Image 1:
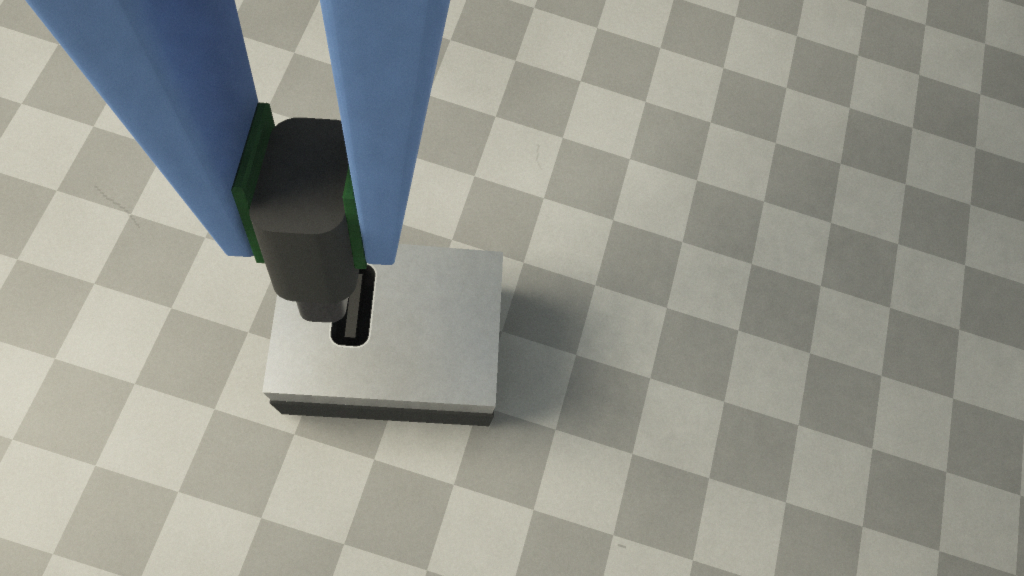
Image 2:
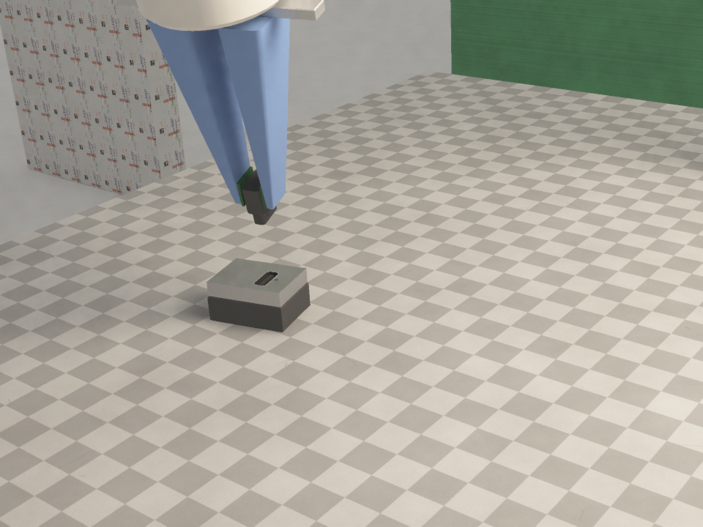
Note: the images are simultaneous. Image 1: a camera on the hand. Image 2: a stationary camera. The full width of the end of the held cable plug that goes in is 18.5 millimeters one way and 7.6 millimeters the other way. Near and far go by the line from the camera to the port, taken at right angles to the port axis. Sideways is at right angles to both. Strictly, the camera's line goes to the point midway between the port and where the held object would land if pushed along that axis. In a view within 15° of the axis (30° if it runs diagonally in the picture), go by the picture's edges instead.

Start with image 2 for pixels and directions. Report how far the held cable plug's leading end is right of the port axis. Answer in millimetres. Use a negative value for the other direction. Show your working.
Bottom at (265, 215), port at (266, 278)
Gap along the axis ≈ 37.9 mm
Pushed straight in, it lands at (271, 273)
Its miss has a component of 5.6 px right
Scale that way ≈ 1.67 px/mm
Offset = 5.6 / 1.67 = 3.4 mm
=> 3.4

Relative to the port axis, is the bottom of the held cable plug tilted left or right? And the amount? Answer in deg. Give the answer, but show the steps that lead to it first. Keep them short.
Bottom at (265, 215)
20 mm back along its center line: (259, 188)
If it were straight, that would be at (262, 183)
The difference has a component of 3.5 px left
At about 1.73 px/mm, that's 3.5 / 1.73 = 2.0 mm
Its top leans asin(2.0 / 20) = 6° that way, so its bottom points right
=> 6° right

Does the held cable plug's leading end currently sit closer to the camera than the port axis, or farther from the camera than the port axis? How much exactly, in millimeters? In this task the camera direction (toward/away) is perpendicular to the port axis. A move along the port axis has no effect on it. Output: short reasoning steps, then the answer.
Image 2: bottom at (265, 215), port at (266, 278)
Image 1: bottom at (329, 276), port at (353, 303)
Let g be the gap along the axis, d the offset away from image 2's camera, and s the offset to the right in image 2
s ≈ 3.3 mm
In image 2 it looks 37.0 mm out along the axis: 0.91 g + 0.42 d = 37.0
In image 1 it looks 5.6 mm out along the axis: 0.32 g - 0.94 d - 0.13 s = 5.6
Solving: g = 37.7 mm, d = 6.4 mm
=> 6.4 mm farther

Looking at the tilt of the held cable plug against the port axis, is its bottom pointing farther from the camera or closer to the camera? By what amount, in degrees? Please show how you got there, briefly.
If it were straight, the held cable plug would be seen about 68° from end-on
It's seen about 54° from end-on
Its top leans 68 - 54 = 14° closer to the camera, so its bottom points farther from the camera
=> 14° farther
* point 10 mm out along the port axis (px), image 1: (348, 289)
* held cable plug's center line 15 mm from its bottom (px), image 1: (317, 220)
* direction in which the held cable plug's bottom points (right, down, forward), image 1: [-0.07, 0.56, 0.82]
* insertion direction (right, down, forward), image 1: [-0.10, 0.32, 0.94]
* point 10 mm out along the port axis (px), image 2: (264, 263)
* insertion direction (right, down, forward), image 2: [0.05, 0.91, 0.42]
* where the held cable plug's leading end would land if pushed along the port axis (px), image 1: (351, 335)
